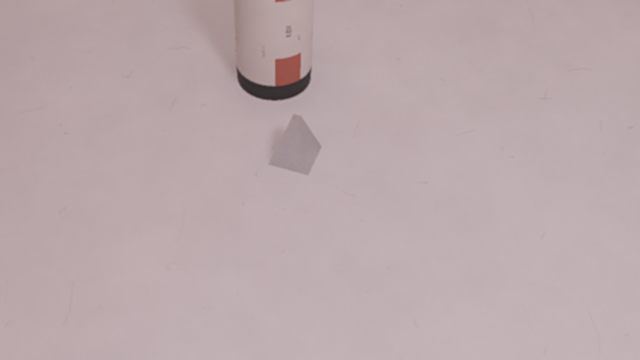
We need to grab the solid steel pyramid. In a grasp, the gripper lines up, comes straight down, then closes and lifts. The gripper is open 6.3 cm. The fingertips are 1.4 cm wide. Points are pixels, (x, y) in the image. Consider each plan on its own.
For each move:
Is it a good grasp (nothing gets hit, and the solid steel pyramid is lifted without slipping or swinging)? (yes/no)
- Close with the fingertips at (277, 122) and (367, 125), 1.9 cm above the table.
no
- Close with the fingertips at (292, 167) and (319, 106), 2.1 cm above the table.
yes
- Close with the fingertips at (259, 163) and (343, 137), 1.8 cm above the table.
no
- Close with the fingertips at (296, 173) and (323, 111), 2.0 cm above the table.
yes
